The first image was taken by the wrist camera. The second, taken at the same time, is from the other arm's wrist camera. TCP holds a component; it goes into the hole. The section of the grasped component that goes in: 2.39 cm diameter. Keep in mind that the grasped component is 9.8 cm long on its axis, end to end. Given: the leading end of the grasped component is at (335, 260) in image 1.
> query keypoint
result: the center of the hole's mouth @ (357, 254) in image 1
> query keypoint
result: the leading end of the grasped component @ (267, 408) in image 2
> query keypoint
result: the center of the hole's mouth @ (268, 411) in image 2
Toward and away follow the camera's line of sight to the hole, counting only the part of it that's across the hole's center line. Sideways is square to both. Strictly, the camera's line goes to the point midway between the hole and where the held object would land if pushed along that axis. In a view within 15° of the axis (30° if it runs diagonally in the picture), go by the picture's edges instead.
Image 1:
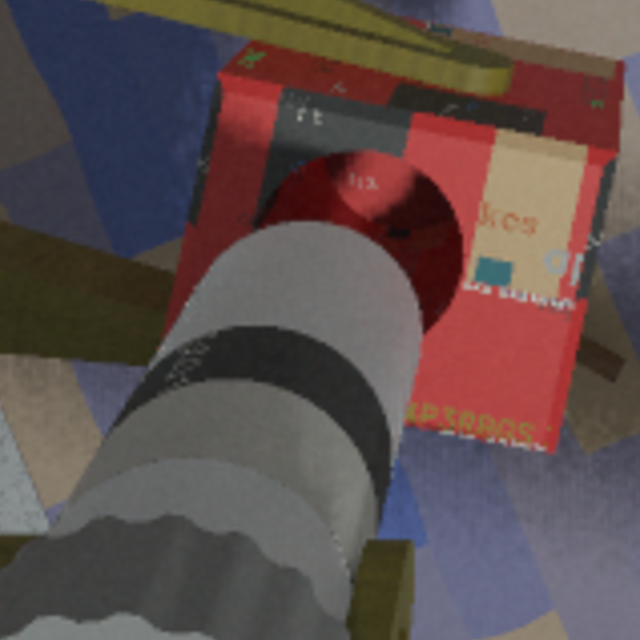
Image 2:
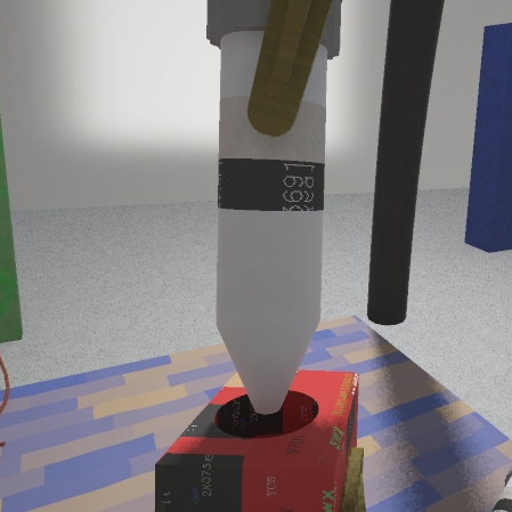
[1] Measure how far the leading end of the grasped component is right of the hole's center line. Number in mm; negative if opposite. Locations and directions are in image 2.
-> 0

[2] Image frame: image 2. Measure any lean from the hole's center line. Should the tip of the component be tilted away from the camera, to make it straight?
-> Yes

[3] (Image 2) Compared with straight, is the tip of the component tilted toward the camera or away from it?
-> The tip is tilted 2° toward the camera.

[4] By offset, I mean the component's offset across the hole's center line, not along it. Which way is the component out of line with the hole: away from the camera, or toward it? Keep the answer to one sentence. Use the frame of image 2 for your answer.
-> It is out of line toward the camera.
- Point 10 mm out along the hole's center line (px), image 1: (342, 286)
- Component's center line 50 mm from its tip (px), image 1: (249, 469)
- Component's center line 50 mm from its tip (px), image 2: (272, 201)
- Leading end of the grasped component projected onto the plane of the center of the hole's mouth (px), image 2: (267, 416)
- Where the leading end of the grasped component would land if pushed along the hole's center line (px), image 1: (338, 254)

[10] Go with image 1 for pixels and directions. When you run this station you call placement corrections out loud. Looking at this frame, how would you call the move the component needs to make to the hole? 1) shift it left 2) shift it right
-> 2
